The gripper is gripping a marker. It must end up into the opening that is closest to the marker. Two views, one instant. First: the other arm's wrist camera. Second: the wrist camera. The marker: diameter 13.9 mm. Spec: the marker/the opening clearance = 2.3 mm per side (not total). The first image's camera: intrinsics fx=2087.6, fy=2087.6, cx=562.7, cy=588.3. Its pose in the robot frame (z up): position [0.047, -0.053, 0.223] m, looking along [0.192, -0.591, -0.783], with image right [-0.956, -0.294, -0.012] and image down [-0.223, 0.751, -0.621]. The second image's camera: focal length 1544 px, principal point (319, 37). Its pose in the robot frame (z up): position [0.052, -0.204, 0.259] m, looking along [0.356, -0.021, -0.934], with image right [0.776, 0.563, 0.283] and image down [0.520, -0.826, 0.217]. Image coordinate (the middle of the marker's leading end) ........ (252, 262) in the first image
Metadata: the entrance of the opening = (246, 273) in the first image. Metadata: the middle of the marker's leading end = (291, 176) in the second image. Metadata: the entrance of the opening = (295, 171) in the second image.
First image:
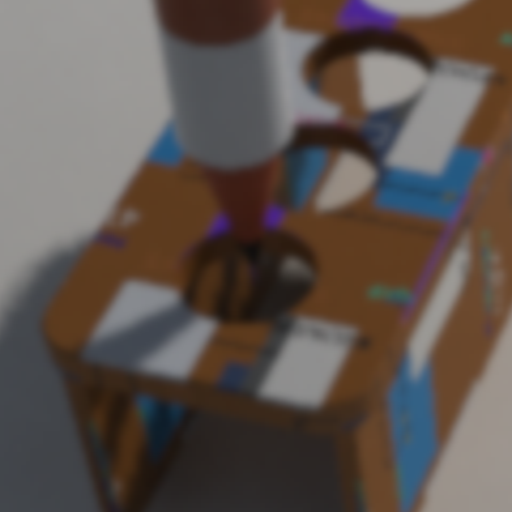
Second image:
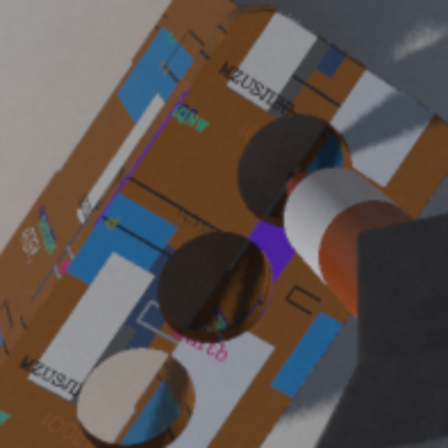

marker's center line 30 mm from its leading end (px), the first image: (227, 78)
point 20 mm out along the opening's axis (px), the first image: (224, 150)
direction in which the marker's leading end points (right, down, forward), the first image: [-0.02, 0.58, 0.82]
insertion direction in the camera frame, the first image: [0.01, 0.62, 0.78]
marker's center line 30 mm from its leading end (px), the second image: (347, 230)
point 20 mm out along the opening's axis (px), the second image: (333, 213)
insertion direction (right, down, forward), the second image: [-0.28, -0.22, 0.93]
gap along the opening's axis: 1.4 mm
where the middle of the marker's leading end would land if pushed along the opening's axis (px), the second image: (289, 174)
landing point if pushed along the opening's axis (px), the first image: (253, 270)
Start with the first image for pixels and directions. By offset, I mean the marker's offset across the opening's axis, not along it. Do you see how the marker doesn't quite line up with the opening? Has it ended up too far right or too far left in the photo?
It's ended up too far right.
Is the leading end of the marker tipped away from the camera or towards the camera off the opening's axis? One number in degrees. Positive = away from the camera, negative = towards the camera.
4
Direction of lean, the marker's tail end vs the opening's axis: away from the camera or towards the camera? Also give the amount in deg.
towards, 4 deg
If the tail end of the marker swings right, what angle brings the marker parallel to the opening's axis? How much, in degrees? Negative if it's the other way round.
-1
